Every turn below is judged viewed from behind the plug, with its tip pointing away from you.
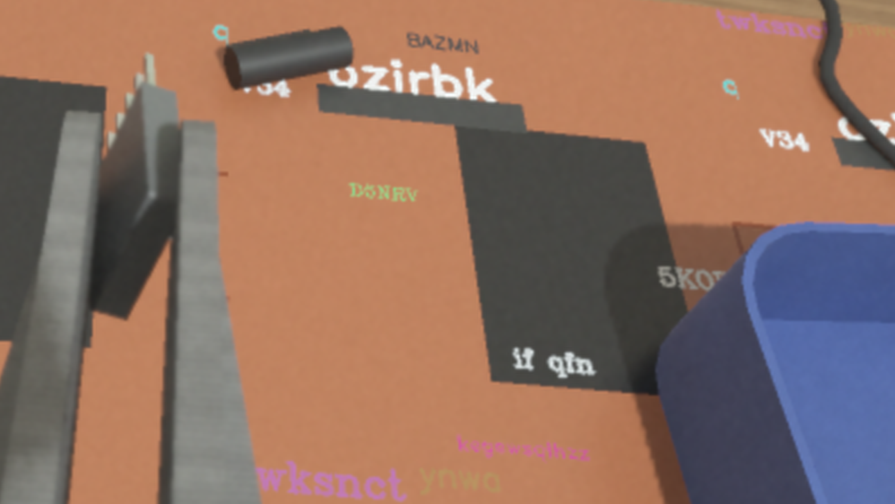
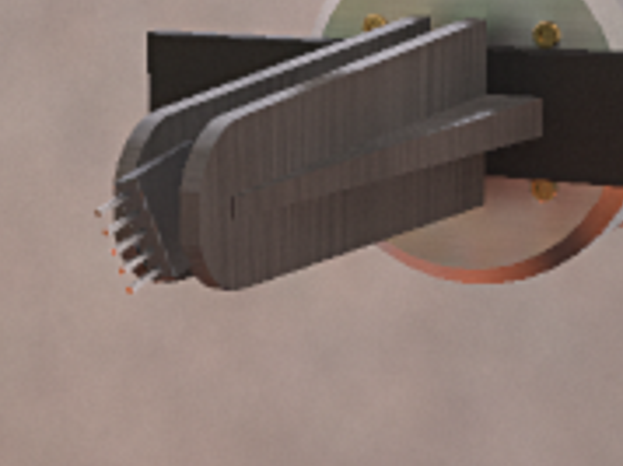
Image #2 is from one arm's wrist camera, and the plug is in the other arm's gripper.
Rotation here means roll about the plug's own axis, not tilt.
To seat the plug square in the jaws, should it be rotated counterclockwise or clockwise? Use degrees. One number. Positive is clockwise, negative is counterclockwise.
-19

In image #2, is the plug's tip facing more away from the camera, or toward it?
Toward

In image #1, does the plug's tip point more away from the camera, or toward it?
Away
